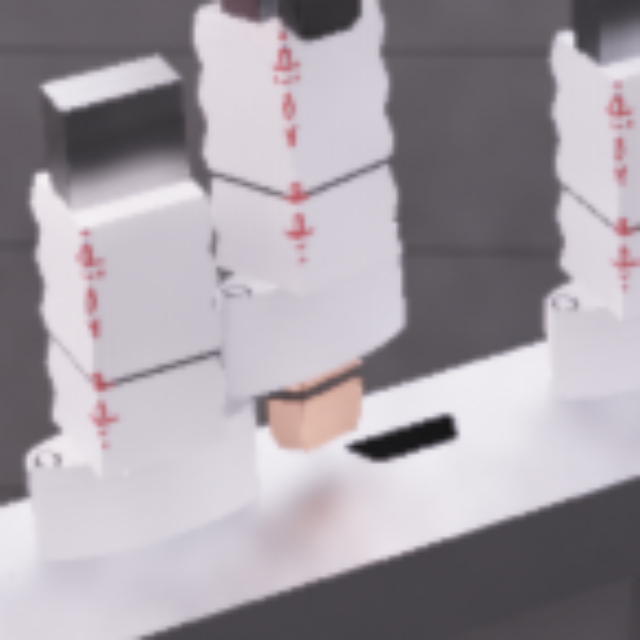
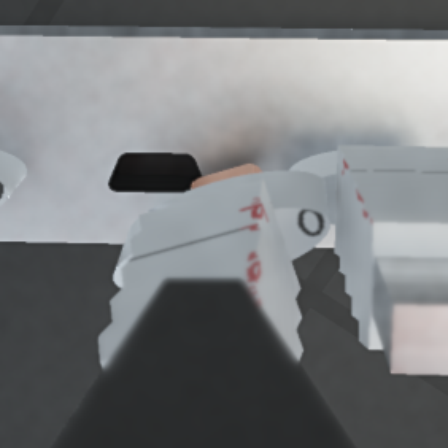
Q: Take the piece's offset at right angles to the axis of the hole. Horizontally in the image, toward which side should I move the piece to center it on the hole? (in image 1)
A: The right.
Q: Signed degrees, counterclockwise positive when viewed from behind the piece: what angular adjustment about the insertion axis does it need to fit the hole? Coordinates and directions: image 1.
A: -19
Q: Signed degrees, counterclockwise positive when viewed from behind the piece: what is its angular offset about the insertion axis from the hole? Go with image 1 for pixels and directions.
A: +19
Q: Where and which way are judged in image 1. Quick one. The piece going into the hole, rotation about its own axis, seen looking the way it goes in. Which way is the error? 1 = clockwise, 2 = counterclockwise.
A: 2
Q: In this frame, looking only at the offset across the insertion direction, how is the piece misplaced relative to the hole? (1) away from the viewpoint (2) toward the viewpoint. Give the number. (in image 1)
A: 2
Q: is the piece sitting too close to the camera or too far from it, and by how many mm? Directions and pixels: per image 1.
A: too close to the camera, 3.5 mm
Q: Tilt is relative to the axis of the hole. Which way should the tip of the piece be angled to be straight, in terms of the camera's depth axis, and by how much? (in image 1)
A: Away from the camera, 7°
